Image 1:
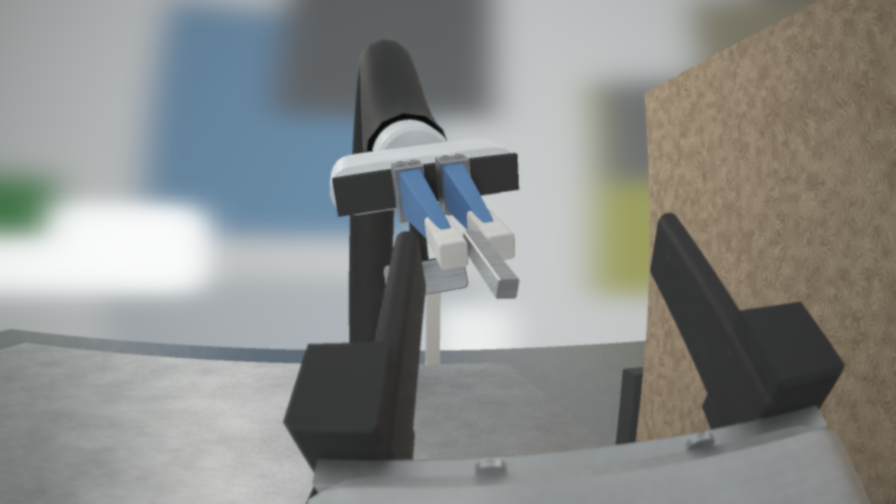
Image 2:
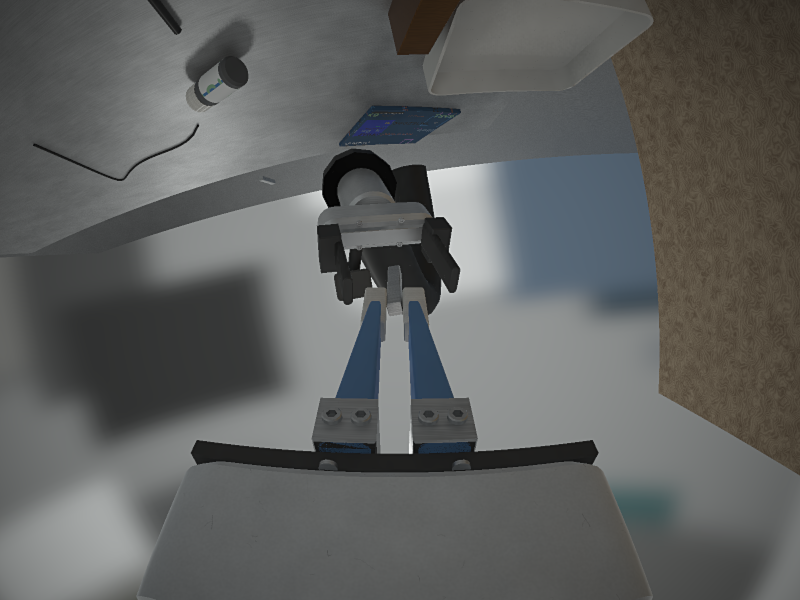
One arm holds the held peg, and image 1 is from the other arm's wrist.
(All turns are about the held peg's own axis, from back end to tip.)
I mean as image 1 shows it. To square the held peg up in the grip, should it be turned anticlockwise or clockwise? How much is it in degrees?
anticlockwise, 10.7°

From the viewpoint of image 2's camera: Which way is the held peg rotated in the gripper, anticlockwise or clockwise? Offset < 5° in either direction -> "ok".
anticlockwise

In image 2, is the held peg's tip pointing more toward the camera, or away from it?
away

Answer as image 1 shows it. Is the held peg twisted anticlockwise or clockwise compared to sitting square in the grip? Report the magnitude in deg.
clockwise, 10.7°
